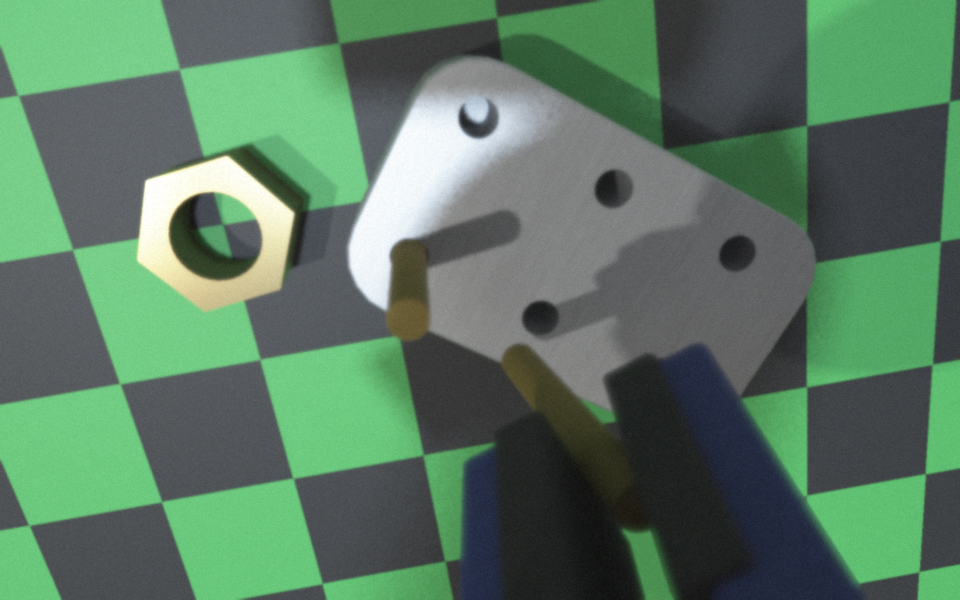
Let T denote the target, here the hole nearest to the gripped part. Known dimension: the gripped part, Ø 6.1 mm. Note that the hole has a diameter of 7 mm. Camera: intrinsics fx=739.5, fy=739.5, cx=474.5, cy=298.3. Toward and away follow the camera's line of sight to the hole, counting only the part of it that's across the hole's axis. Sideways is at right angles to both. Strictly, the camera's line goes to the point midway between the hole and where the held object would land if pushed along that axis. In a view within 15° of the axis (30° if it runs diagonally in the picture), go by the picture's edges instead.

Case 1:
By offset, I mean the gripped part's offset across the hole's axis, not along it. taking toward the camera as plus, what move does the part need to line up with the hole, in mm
+0.9 mm
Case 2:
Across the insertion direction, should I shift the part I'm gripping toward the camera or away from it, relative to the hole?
I should shift it toward the camera.
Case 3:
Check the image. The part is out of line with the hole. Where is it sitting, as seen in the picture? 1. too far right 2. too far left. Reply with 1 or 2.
2
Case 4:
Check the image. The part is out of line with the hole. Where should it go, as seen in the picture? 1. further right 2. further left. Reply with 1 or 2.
1
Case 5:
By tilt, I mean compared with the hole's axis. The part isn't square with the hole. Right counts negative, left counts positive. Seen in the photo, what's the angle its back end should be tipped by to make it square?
9°
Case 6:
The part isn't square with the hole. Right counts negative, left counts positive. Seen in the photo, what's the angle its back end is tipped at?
-9°
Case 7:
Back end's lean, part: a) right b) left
a
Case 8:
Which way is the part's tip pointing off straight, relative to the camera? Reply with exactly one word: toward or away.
away
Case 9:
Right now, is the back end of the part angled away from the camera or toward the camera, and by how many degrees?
Toward the camera, 3 degrees
